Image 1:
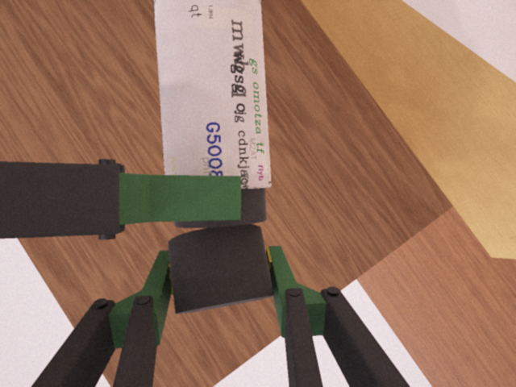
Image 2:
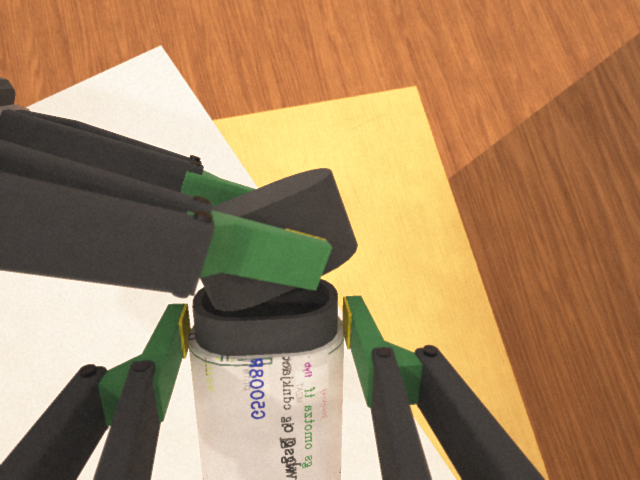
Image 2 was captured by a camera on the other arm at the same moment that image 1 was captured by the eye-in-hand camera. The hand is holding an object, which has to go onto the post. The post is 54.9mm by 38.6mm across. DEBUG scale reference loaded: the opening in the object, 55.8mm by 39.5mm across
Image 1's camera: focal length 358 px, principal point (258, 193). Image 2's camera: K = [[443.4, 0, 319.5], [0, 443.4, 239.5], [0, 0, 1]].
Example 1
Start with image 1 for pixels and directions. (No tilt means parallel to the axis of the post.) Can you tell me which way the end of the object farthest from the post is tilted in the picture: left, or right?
Right
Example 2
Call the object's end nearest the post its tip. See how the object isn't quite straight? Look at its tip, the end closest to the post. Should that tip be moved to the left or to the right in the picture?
Right
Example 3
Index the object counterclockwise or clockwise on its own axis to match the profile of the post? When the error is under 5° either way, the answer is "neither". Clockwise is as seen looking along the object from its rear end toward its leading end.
clockwise
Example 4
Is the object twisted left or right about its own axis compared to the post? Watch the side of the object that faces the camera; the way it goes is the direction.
left
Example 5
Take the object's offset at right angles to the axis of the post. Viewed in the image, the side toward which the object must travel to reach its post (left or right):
Right
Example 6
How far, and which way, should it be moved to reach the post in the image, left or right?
1.2 mm right
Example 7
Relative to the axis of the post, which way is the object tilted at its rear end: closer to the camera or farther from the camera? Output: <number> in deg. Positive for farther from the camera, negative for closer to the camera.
-19
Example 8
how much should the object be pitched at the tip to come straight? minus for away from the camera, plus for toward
+19°
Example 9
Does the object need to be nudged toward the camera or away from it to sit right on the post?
Toward it
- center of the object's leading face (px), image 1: (216, 240)
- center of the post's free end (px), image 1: (218, 220)
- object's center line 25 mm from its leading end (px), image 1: (224, 294)
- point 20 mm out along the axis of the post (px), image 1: (220, 264)
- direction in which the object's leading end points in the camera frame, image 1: [-0.18, -0.94, 0.30]
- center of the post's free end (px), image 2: (266, 295)
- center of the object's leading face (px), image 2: (284, 270)
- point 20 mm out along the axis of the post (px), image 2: (264, 246)
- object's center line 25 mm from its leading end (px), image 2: (259, 210)
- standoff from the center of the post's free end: 10.0 mm
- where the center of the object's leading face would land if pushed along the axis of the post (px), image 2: (285, 294)
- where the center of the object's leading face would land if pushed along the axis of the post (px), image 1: (215, 219)
